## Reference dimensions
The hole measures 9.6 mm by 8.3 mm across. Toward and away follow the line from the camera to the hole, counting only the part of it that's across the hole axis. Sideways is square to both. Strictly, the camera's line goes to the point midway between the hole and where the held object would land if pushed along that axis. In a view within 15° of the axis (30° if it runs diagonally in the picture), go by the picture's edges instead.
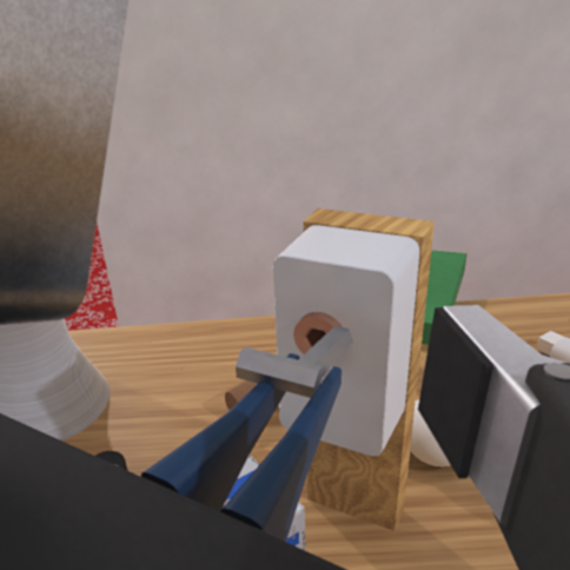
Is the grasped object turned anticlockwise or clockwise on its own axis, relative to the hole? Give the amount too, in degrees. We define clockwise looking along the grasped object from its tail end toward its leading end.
4 deg clockwise

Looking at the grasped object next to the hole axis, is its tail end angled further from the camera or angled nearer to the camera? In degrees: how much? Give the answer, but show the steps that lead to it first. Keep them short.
If it were straight, the grasped object would be seen about 38° from end-on
It's seen about 17° from end-on
Its tail end leans 38 - 17 = 21° nearer to the camera, so its leading end points further from the camera
So: 21 deg nearer

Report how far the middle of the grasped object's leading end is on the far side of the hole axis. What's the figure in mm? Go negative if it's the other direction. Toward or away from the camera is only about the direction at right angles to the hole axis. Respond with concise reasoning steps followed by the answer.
Leading end at [340, 337], hole at [317, 340]
Gap along the axis ≈ 7.0 mm
Pushed straight in, it lands at [347, 328]
Its miss has a component of 28.1 px nearer to the camera
Scale that way ≈ 2.19 px/mm
Offset = 28.1 / 2.19 = 12.8 mm
So: -12.8

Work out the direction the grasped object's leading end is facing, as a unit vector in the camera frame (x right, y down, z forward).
[0.40, -0.23, 0.89]
